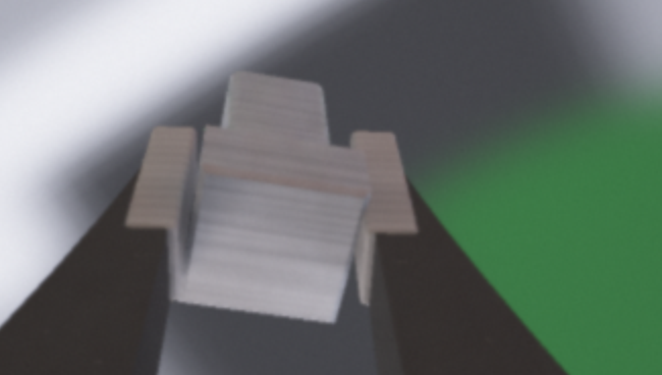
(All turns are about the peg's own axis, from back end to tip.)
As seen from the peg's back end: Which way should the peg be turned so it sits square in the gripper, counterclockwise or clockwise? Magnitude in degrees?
9 deg counterclockwise

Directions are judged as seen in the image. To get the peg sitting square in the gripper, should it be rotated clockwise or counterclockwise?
Counterclockwise

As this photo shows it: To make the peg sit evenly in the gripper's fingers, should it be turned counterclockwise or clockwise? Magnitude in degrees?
9 deg counterclockwise

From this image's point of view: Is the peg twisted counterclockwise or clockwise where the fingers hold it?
Clockwise
